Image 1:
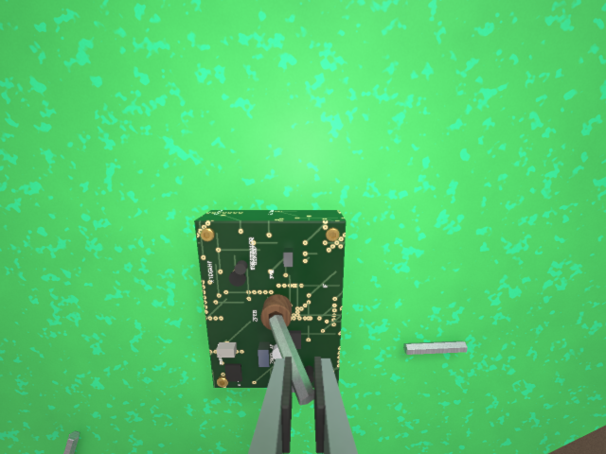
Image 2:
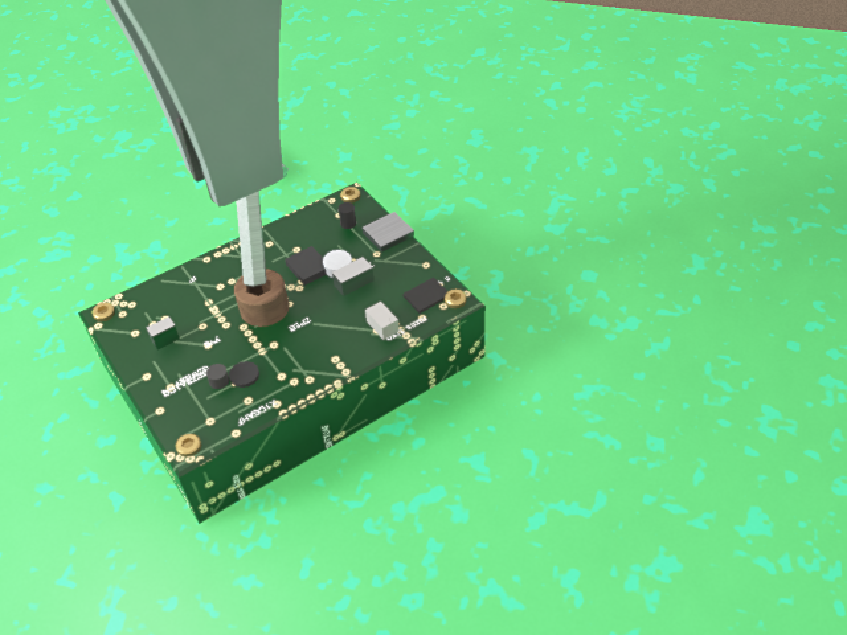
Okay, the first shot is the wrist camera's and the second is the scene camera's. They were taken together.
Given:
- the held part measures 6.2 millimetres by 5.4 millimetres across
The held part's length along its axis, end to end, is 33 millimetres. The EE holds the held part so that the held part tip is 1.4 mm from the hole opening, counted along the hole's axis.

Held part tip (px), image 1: (275, 319)
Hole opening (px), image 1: (275, 318)
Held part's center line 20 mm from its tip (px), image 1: (292, 362)
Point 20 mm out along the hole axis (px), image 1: (270, 353)
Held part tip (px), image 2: (255, 283)
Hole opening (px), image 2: (258, 285)
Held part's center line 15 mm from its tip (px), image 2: (250, 225)
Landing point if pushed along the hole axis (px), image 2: (256, 287)
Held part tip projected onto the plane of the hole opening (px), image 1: (275, 316)

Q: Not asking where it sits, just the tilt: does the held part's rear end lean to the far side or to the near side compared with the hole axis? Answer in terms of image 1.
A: Far side

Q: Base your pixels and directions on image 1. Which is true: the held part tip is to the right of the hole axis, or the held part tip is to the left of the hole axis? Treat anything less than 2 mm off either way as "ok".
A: ok

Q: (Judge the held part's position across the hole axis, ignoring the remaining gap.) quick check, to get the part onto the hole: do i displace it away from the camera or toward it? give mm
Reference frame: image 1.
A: away from the camera, 0.7 mm

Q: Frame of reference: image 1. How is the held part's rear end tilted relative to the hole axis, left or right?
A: Right

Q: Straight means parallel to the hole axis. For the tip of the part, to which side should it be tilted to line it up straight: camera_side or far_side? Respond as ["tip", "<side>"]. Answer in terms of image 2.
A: ["tip", "far_side"]

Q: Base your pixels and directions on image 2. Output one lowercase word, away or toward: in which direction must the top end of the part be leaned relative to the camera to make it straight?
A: toward
